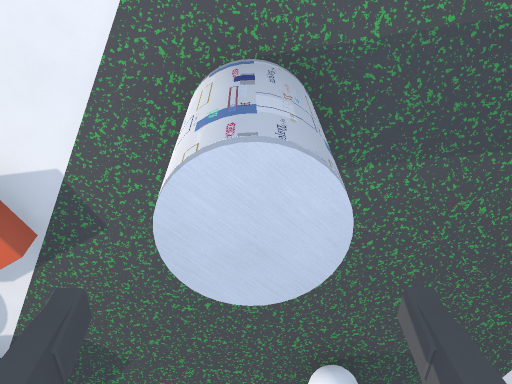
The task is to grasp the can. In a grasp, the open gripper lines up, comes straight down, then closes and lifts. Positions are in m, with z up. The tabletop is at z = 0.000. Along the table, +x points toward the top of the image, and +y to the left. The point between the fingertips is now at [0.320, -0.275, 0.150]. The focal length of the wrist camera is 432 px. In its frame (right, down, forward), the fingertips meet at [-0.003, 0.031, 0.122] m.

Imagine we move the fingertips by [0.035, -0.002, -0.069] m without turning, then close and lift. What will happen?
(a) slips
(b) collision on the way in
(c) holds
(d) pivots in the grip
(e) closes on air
a
